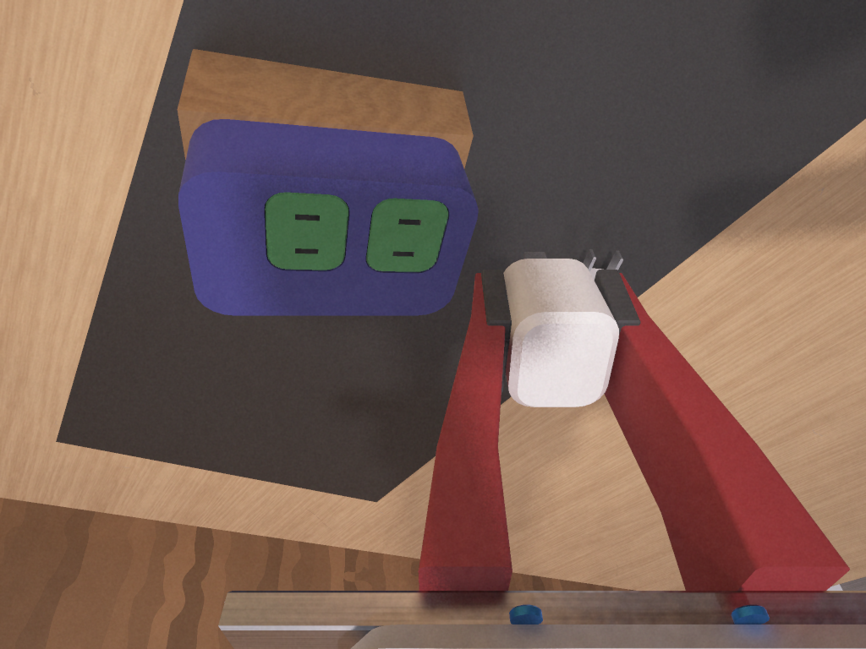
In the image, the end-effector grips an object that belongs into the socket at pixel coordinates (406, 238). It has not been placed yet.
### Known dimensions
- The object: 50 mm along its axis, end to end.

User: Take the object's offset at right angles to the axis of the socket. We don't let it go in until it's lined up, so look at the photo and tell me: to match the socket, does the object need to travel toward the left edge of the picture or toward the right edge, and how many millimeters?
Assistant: Toward the left edge, 33.7 mm
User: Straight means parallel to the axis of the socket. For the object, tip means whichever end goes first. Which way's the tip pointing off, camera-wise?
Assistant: Away from the camera.
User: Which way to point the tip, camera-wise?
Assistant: Toward the camera.
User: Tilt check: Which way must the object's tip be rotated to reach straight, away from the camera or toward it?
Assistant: The tip must be rotated 19° toward the camera.
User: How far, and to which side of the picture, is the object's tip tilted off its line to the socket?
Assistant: 4° to the right
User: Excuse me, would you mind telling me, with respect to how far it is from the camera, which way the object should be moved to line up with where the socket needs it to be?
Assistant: Nearer the camera
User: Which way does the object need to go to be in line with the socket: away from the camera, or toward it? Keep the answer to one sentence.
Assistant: It needs to go toward the camera.
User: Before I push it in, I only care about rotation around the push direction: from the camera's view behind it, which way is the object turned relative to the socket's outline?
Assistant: Counterclockwise
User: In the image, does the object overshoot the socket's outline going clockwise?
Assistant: No.
